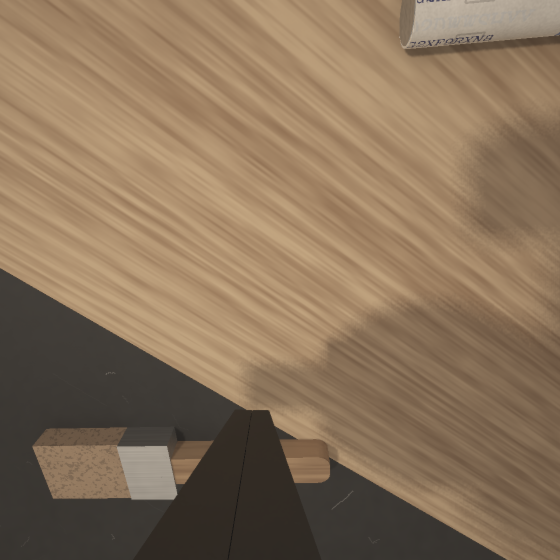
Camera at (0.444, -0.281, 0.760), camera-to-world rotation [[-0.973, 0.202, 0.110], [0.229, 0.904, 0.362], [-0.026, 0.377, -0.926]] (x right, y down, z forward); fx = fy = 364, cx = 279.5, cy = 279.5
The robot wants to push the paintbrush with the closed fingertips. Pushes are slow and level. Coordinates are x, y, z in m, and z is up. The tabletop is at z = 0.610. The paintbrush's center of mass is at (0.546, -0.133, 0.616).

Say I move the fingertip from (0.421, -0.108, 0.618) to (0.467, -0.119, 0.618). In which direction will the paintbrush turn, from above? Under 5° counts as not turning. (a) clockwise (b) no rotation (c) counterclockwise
b
